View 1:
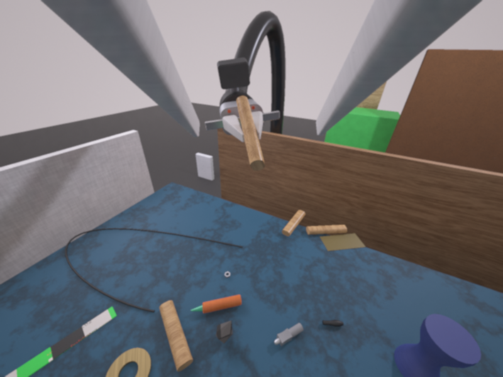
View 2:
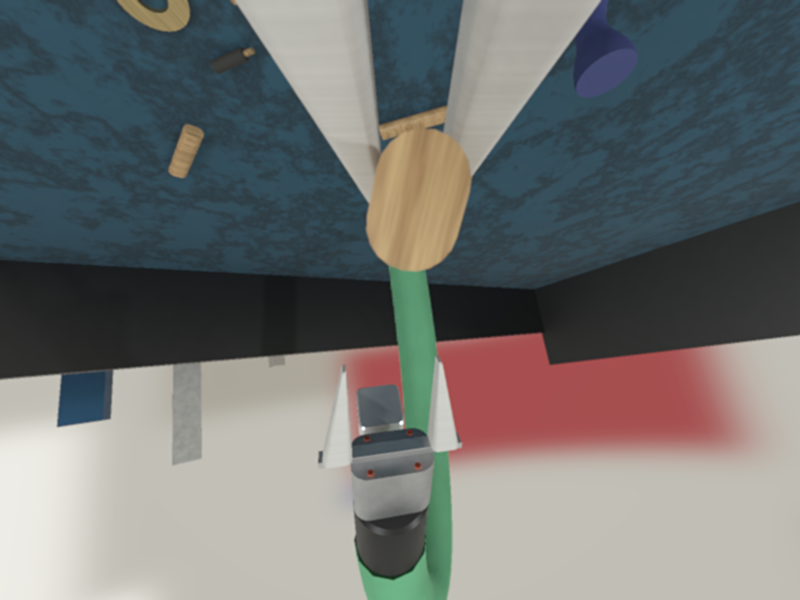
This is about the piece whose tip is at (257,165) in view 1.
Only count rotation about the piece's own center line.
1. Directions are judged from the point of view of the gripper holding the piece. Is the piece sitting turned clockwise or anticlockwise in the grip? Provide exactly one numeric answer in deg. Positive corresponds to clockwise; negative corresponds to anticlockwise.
14
